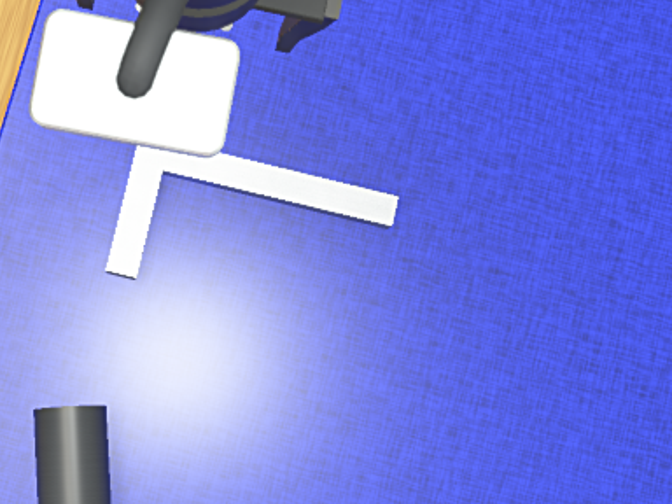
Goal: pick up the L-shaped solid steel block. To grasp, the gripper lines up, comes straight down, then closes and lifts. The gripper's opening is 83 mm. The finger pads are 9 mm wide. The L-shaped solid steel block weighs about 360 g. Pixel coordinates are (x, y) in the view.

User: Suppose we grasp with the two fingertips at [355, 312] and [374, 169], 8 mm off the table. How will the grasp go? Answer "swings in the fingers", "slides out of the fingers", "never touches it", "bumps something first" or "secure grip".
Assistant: swings in the fingers
